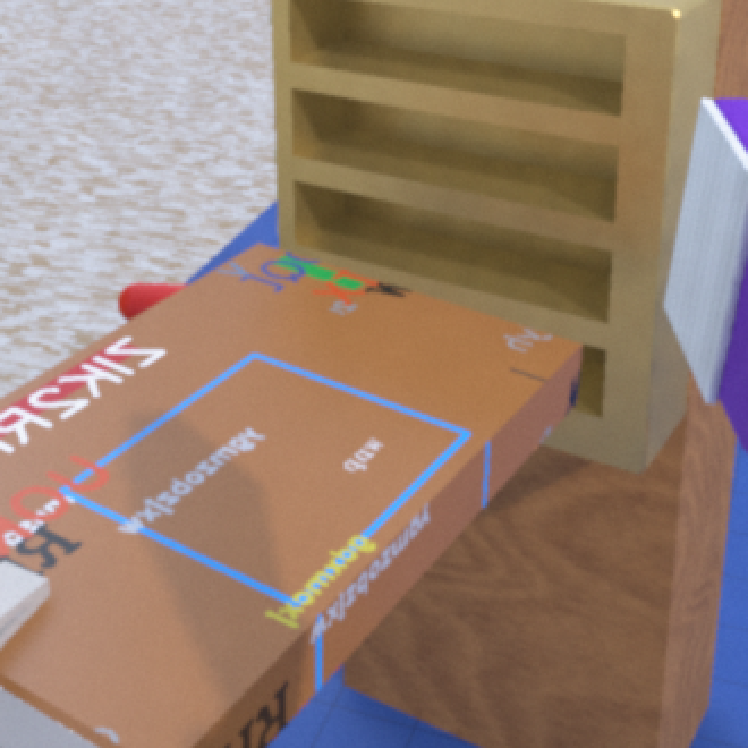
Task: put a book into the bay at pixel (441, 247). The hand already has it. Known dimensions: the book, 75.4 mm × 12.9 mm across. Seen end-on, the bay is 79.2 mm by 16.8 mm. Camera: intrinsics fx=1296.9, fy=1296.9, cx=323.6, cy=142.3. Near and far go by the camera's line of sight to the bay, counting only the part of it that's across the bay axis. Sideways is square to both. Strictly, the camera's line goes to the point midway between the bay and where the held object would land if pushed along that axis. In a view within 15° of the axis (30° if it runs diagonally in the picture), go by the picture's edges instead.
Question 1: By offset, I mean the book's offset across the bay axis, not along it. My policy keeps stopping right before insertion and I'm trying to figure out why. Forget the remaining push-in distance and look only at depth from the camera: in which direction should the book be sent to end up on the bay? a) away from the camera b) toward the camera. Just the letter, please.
a
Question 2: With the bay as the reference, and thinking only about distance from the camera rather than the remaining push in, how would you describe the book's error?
Closer to the camera than the target
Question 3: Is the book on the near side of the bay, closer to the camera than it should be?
Yes
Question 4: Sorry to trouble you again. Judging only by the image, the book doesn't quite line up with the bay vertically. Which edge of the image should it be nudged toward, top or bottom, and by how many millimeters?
Top, 7 mm
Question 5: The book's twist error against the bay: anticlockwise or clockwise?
The twist error is clockwise.
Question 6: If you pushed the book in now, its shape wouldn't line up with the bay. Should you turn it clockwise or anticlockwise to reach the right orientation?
Turn it anticlockwise.
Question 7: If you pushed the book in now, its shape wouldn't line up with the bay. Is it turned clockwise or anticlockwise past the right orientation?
It's turned clockwise past it.
